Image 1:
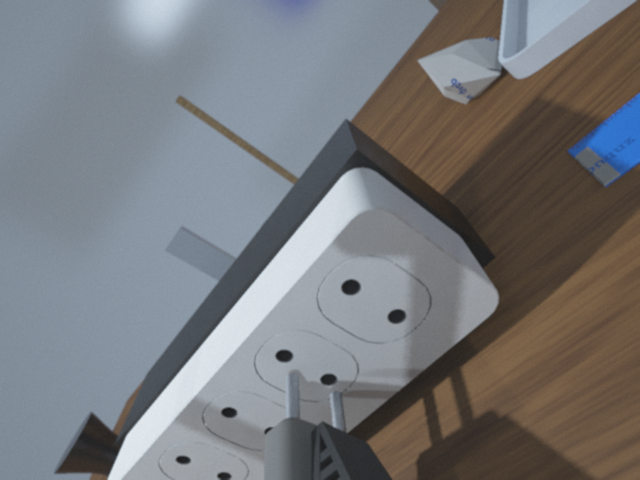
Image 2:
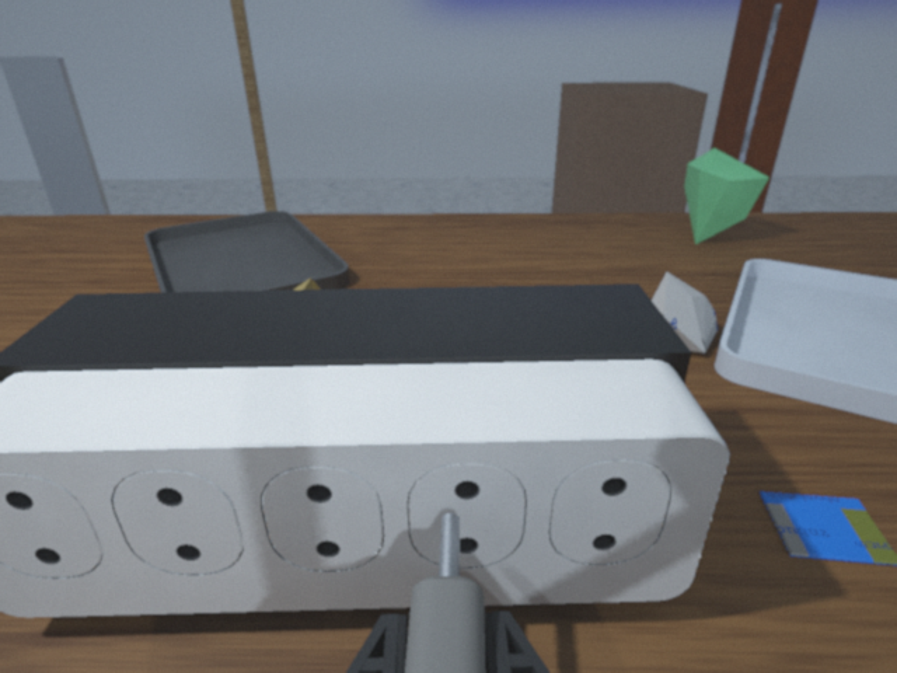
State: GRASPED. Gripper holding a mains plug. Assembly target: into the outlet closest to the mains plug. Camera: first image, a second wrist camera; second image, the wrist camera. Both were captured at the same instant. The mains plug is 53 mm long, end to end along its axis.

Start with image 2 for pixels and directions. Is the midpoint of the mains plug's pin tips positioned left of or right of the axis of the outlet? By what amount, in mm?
Left, 4.2 mm

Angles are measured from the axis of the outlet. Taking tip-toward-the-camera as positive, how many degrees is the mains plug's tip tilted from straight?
6.0 degrees

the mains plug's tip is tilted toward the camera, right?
yes

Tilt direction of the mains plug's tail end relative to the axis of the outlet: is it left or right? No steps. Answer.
Left

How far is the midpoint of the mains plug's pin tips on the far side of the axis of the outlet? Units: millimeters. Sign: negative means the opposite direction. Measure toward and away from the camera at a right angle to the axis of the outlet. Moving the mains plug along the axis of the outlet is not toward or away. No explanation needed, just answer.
6.1

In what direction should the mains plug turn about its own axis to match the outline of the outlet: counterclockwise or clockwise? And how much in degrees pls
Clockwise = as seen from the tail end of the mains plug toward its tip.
0.0 degrees
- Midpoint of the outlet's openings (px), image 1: (307, 368)
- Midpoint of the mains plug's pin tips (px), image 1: (314, 385)
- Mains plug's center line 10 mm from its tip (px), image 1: (316, 411)
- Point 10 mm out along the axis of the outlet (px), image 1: (306, 391)
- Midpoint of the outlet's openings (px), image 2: (466, 518)
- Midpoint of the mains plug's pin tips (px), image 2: (451, 541)
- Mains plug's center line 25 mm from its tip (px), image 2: (447, 643)
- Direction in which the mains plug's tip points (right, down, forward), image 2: [0.03, -0.58, 0.82]
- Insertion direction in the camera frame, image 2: [-0.02, -0.49, 0.87]
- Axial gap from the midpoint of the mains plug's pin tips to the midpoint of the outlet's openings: 1.4 mm
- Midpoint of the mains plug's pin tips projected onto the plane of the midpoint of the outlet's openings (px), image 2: (451, 537)
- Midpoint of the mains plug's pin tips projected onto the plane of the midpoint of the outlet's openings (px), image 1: (314, 382)

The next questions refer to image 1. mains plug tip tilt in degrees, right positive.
-3.0

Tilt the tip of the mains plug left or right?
Right
